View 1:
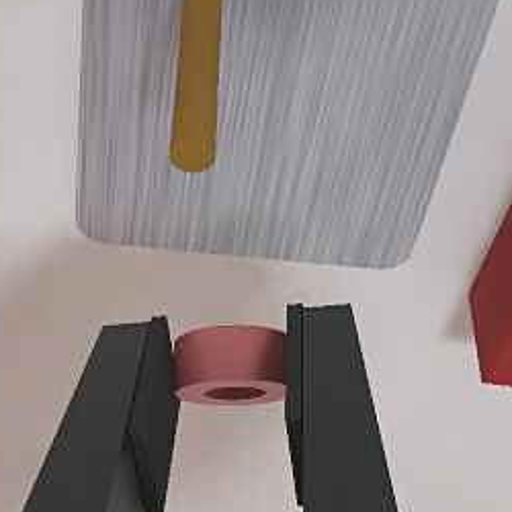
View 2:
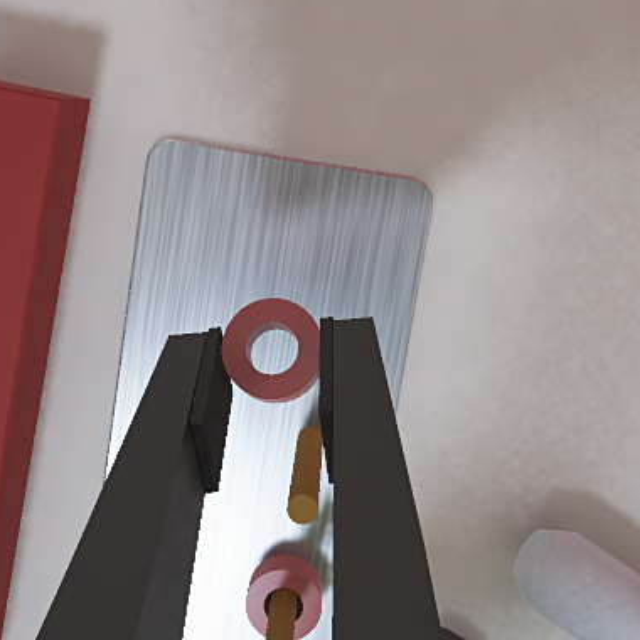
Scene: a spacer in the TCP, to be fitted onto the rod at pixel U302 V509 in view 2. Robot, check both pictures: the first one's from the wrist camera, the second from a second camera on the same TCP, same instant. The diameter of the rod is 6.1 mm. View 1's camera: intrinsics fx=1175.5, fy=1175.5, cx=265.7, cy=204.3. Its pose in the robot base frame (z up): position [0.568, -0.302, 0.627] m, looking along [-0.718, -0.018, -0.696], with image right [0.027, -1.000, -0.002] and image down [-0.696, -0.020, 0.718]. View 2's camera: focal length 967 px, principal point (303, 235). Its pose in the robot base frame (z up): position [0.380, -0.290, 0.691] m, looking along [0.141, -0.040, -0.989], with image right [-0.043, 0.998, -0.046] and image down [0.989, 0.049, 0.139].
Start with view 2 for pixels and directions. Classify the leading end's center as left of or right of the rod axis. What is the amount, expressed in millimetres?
left, 9.9 mm
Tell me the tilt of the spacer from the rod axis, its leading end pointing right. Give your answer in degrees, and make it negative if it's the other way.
5
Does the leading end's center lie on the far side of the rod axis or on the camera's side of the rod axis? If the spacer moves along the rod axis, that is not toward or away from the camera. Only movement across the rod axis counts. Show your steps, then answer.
View 2: leading end at (276, 354), rod at (302, 509)
View 1: leading end at (233, 340), rod at (192, 156)
Let g be the gap along the axis, d the offset away from view 2's camera, and s the offset to the right in view 2
s ≈ -9.9 mm
In view 2 it looks -26.7 mm out along the axis: 0.41 g + 0.91 d + 0.06 s = -26.7
In view 1 it looks 27.1 mm out along the axis: 0.69 g - 0.72 d - 0.04 s = 27.1
Solving: g = 6.0 mm, d = -31.4 mm
Final answer: camera's side
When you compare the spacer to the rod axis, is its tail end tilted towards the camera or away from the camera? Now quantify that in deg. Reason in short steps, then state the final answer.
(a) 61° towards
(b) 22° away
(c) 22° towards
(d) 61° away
Leading end at (276, 354)
10 mm back along its center line: (271, 346)
If it were straight, that would be at (272, 369)
The difference has a component of 21.3 px towards the camera
At about 5.6 px/mm, that's 21.3 / 5.6 = 3.8 mm
Its tail end leans asin(3.8 / 10) = 22° that way, so its leading end points away from the camera
Final answer: c
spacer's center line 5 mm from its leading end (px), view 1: (234, 373)
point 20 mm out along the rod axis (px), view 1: (184, 269)
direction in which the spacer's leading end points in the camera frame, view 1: [-0.03, -0.93, 0.36]
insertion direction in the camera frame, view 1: [0.00, -0.72, 0.70]
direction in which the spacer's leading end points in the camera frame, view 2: [0.06, 0.26, 0.96]
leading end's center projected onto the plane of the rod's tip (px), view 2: (278, 346)
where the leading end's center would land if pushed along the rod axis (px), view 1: (234, 309)
